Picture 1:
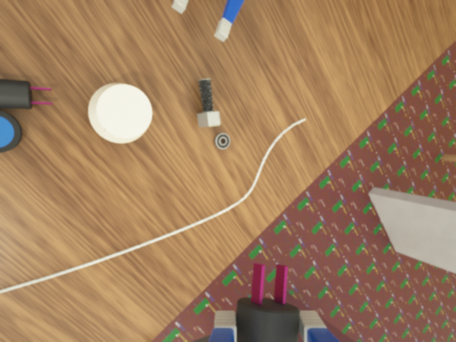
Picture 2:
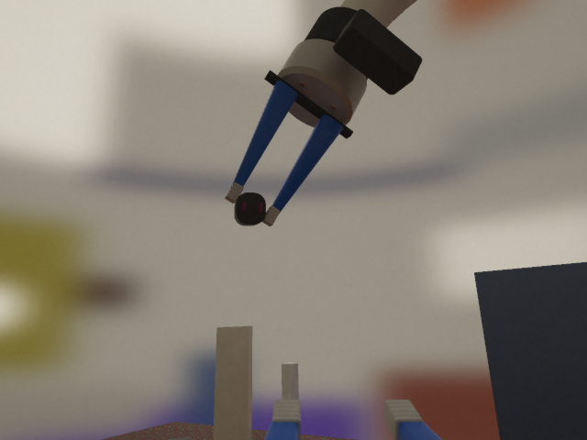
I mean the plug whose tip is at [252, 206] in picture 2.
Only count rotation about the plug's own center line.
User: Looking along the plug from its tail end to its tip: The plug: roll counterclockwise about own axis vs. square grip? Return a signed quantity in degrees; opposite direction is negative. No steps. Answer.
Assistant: -30
